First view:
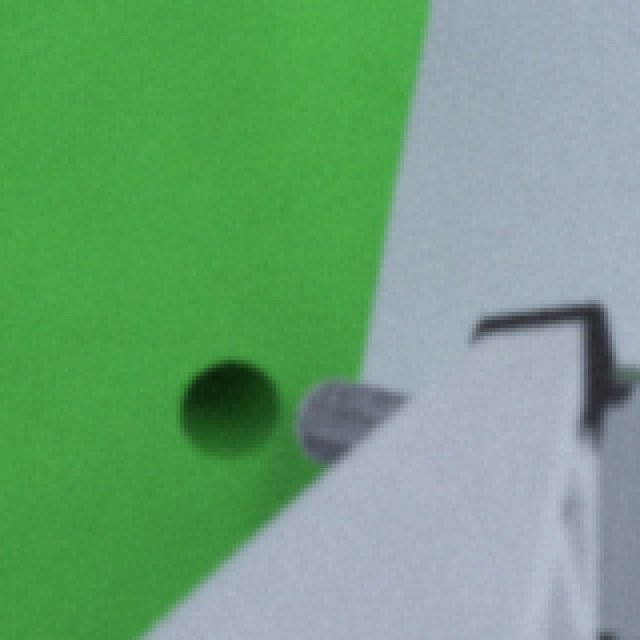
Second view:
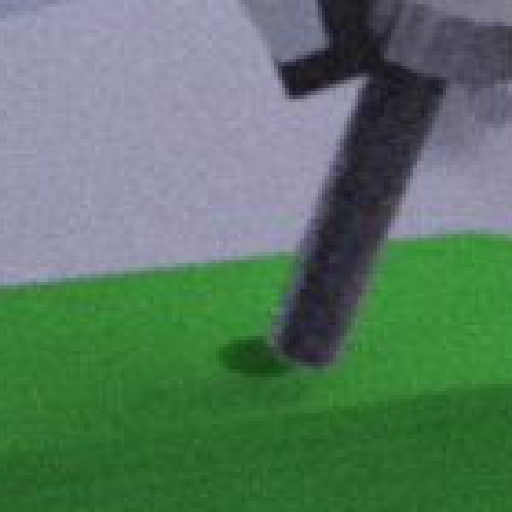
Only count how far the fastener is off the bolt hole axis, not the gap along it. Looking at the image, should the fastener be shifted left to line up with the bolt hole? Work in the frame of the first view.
Yes
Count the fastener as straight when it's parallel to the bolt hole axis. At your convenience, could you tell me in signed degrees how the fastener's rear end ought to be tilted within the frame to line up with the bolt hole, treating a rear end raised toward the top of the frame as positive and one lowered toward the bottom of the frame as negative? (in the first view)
-7°
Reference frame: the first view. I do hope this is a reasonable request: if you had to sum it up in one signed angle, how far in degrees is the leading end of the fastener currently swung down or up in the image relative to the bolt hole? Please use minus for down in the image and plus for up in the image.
-7°
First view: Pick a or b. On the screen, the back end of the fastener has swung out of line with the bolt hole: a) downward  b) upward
b
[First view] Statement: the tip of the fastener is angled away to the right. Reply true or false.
false
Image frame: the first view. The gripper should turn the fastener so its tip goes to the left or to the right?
So the tip goes to the right.
